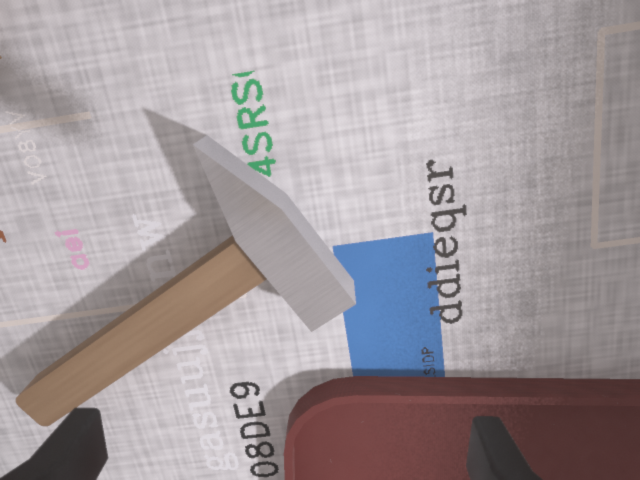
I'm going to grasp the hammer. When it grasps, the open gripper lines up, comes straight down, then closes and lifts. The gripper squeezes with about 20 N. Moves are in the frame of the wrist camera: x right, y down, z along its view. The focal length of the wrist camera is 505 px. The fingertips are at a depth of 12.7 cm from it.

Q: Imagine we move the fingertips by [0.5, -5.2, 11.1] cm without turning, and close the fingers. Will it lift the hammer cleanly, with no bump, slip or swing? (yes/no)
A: yes
